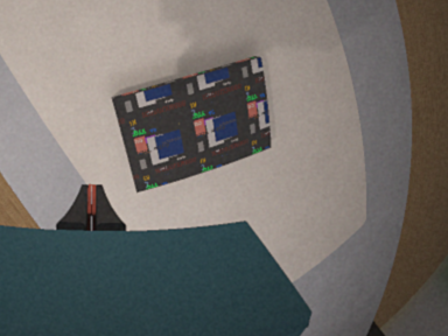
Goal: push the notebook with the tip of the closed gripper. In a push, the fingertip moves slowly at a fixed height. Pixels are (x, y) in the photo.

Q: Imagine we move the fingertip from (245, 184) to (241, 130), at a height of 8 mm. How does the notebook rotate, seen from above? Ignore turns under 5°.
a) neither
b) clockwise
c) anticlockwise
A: c
